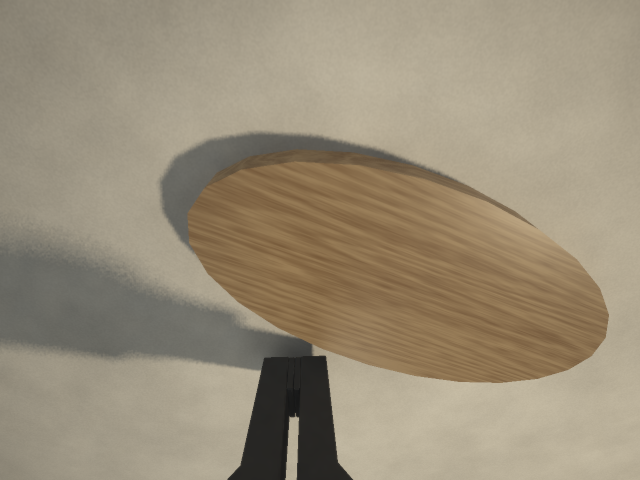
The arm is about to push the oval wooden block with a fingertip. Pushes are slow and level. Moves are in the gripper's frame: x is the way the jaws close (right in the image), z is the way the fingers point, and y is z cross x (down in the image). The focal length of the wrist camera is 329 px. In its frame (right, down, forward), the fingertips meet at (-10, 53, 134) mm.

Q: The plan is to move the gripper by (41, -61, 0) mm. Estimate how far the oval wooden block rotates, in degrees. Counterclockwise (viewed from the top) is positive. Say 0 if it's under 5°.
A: -24
